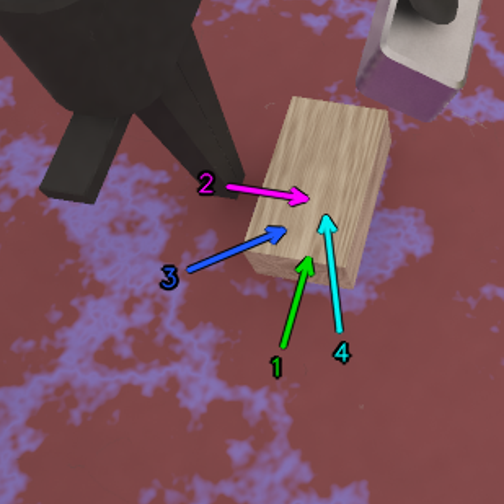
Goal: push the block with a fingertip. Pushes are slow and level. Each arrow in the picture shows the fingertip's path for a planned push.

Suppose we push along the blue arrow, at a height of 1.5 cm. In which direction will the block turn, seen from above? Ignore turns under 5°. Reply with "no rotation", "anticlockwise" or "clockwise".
anticlockwise
